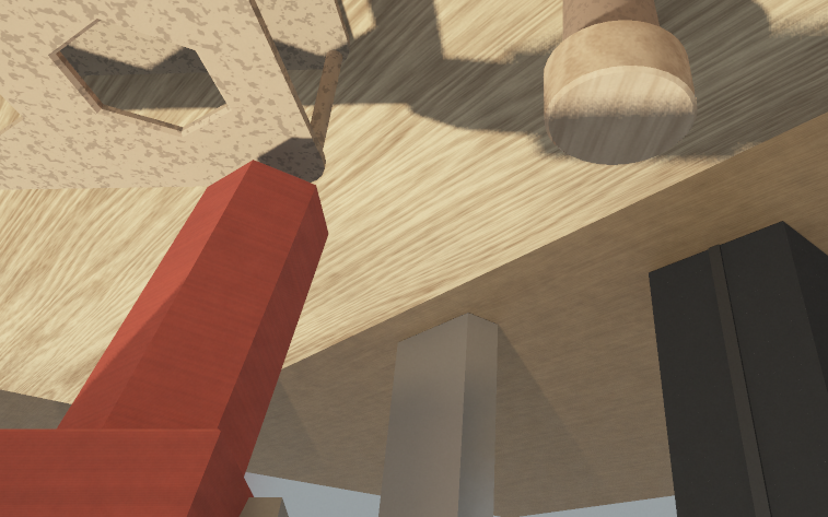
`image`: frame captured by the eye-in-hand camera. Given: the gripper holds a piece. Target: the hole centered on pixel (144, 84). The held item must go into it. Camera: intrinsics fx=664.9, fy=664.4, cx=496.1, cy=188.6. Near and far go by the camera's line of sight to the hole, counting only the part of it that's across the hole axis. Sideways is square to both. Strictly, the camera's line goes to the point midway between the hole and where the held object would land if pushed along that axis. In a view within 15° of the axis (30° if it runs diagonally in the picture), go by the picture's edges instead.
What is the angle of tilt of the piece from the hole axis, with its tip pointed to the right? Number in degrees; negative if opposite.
9
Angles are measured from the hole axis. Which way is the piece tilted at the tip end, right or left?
Right
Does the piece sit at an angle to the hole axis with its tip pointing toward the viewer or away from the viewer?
away
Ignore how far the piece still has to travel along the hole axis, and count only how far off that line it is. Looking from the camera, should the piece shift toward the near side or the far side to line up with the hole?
Near side
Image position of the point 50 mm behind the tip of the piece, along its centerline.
(192, 372)
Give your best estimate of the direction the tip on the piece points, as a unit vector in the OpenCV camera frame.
[0.03, -0.60, 0.80]
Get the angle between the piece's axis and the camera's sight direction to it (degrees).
43°
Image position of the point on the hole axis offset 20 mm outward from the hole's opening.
(113, 153)
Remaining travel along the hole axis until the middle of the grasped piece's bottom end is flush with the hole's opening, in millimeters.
15.2 mm
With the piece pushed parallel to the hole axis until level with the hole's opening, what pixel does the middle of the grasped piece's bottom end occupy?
(281, 163)
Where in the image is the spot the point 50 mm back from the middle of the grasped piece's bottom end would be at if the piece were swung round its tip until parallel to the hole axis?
(218, 410)
